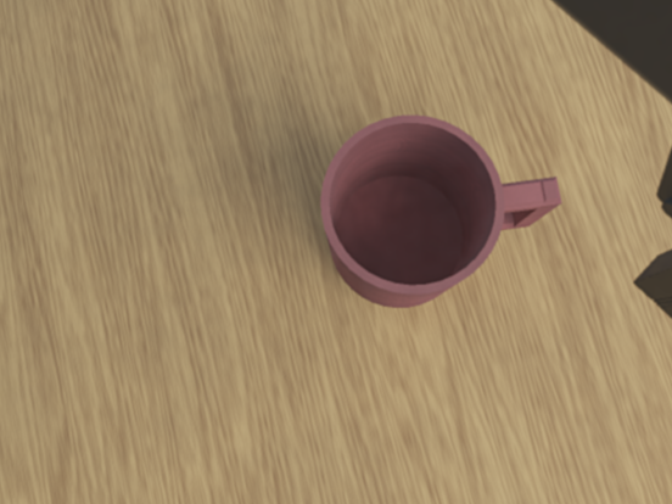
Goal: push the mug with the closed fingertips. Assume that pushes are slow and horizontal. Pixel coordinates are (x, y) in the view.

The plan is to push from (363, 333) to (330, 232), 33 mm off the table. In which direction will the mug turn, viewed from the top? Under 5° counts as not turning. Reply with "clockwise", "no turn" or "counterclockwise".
clockwise
